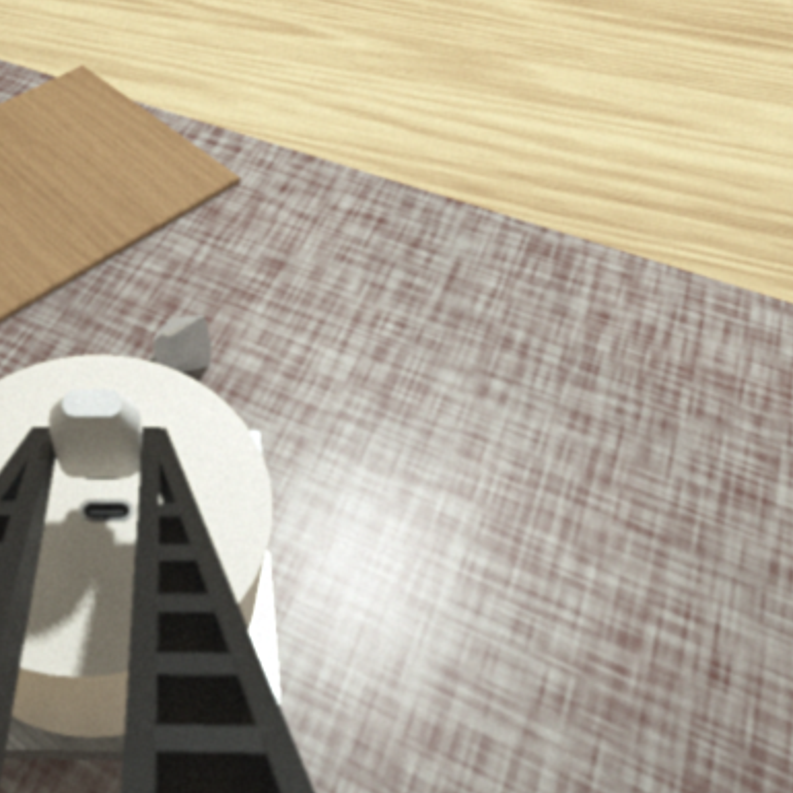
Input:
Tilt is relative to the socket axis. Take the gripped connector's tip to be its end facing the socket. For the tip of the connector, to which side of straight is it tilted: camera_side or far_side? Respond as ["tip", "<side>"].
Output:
["tip", "far_side"]
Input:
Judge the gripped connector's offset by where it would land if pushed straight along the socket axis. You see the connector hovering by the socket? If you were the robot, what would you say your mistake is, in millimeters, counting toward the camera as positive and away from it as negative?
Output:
-3 mm
